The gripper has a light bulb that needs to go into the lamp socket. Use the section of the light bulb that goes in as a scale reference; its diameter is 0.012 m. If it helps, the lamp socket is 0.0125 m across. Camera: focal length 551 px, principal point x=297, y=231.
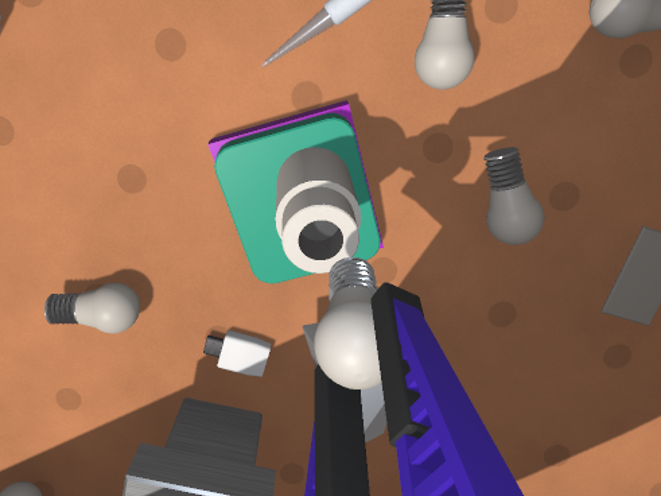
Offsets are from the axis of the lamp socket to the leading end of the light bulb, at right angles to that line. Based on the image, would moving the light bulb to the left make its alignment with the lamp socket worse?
No
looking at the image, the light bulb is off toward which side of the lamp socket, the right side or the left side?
the right side
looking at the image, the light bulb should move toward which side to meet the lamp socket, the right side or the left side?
the left side
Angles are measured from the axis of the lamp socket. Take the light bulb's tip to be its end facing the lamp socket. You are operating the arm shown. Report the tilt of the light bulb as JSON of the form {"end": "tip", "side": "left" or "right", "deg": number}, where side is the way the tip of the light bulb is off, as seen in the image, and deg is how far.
{"end": "tip", "side": "right", "deg": 4}
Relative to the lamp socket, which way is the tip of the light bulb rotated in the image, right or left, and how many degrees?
Right, 4 degrees
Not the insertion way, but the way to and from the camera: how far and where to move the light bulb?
4.2 mm closer to the camera
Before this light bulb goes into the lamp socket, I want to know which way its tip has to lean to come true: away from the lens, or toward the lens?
Away from the lens
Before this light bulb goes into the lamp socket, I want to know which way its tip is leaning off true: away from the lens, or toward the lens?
Toward the lens
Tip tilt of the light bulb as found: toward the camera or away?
As found, the tip is tilted 7° toward the camera.
